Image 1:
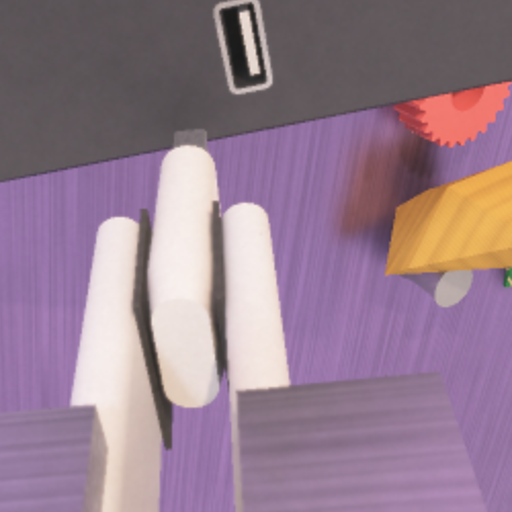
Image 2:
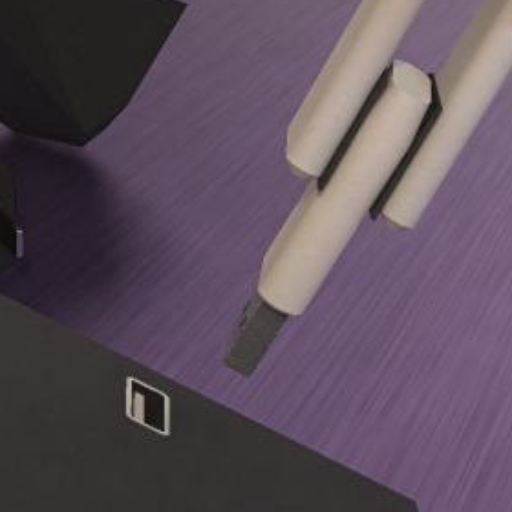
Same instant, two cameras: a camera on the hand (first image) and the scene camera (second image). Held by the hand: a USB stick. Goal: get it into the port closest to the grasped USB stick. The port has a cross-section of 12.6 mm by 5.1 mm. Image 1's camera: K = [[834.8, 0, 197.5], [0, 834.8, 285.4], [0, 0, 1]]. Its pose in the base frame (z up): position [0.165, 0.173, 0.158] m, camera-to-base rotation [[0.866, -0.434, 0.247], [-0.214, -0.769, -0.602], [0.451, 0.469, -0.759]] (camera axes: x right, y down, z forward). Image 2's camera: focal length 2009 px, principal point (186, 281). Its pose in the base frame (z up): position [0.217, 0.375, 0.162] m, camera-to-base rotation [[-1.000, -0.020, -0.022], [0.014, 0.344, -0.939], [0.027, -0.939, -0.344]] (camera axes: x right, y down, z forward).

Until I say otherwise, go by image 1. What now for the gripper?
Tilt the USB stick's rear end 6.0° away from the viewer, pivoting on its leading end. Roll it 5.1° anticlockwise, as seen from its rear end. Move the USB stick 8 mm to the right and 15 mm toward the viewer. Then push it straight in.
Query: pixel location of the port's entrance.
(243, 47)
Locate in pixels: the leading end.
(194, 167)
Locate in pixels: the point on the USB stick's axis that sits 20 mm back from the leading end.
(192, 230)
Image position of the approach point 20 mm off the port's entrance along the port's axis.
(251, 108)
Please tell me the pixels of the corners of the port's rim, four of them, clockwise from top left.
(218, 9), (253, 1), (268, 83), (234, 89)
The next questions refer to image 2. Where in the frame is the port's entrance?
(147, 405)
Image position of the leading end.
(239, 353)
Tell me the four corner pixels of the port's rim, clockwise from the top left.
(131, 379), (163, 395), (164, 433), (130, 416)
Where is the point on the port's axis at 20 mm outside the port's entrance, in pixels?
(219, 284)
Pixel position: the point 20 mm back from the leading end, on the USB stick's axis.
(310, 241)
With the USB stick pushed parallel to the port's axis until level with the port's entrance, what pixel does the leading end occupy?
(211, 399)
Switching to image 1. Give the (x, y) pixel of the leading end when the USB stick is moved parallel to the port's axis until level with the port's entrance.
(194, 141)
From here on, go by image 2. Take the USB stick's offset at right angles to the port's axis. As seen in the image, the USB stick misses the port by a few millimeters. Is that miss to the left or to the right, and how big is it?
To the right, 7 mm
